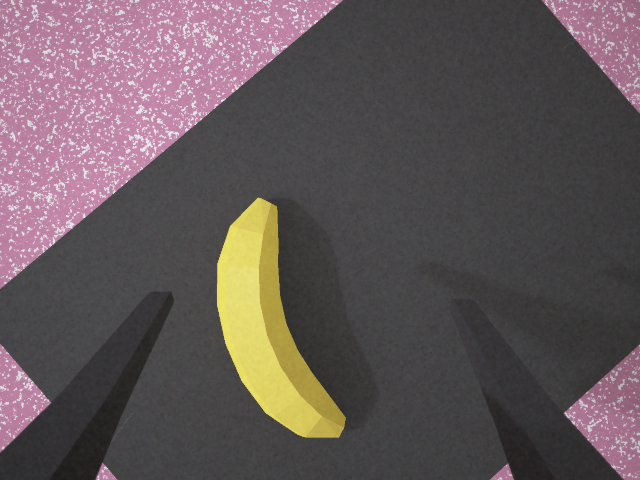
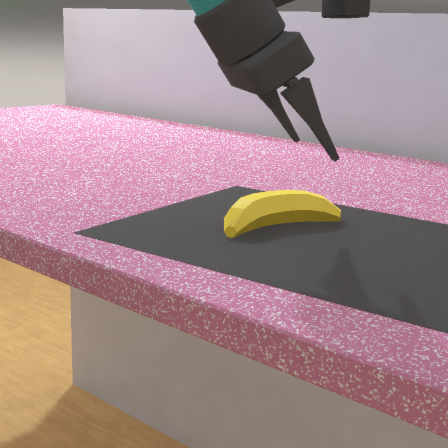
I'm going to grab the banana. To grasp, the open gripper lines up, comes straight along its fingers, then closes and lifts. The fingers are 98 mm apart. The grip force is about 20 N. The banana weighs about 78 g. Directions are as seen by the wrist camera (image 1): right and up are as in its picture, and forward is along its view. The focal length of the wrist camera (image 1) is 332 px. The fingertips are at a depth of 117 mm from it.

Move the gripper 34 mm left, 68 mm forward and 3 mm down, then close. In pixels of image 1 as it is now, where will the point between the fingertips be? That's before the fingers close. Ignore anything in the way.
(254, 283)

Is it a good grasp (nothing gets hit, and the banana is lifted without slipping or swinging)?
Yes

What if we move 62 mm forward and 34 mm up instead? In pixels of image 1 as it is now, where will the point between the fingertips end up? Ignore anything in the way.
(315, 216)

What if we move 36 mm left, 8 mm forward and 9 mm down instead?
(218, 320)
